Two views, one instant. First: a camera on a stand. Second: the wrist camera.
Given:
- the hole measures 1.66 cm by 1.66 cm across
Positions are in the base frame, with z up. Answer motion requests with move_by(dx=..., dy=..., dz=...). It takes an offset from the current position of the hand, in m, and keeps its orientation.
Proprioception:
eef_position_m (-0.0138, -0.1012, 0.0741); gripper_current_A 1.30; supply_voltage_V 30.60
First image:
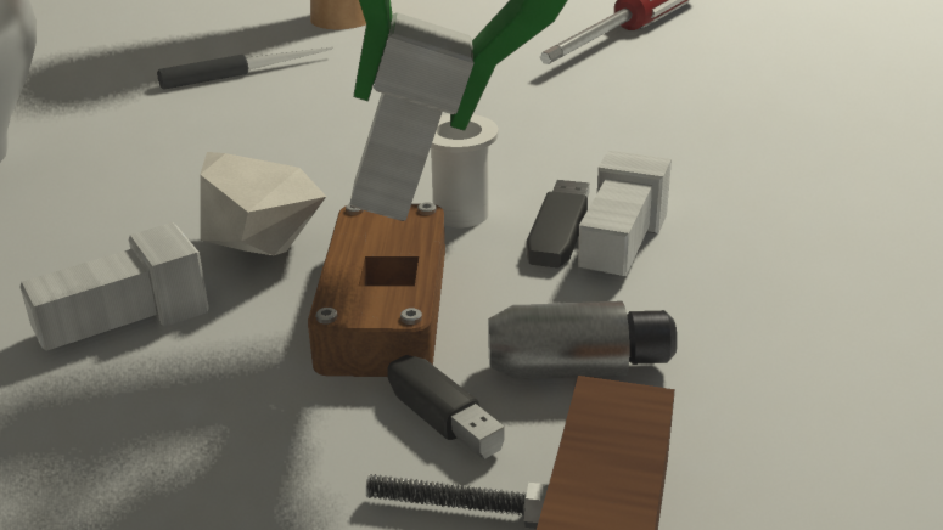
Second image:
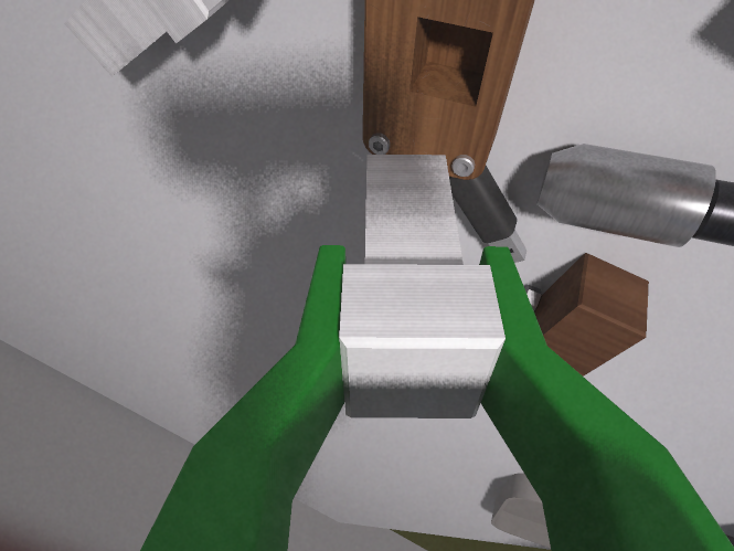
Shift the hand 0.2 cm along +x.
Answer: move_by(dx=0.0020, dy=0.0000, dz=0.0000)
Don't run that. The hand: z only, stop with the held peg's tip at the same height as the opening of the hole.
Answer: move_by(dx=0.0000, dy=0.0000, dz=-0.0294)
